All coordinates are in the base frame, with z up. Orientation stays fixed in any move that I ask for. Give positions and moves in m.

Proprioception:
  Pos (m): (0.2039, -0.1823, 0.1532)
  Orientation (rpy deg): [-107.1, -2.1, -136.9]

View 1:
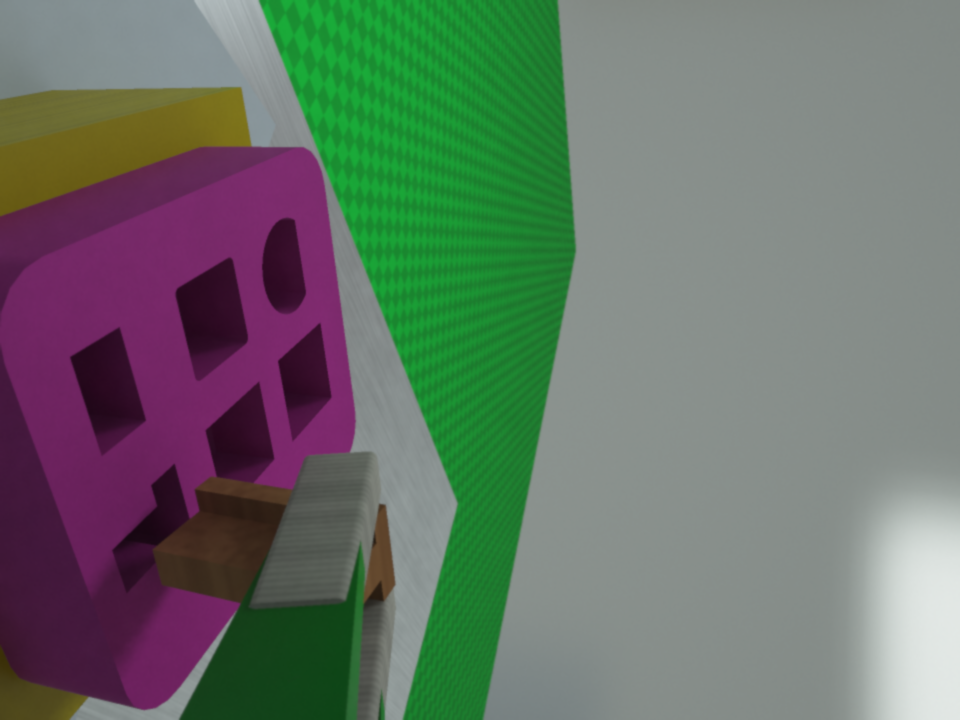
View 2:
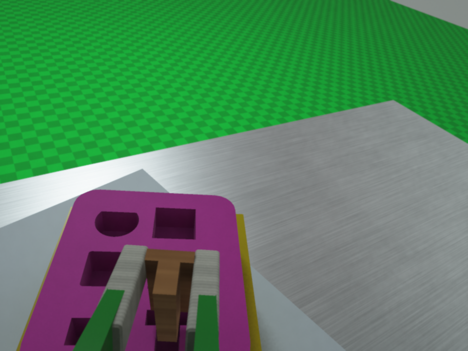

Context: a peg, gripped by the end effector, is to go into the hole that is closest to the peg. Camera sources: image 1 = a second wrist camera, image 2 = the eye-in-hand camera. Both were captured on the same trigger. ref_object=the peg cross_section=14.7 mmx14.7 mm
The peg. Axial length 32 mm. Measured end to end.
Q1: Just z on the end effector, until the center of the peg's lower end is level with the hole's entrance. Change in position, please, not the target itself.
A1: (0.0000, 0.0000, -0.0057)
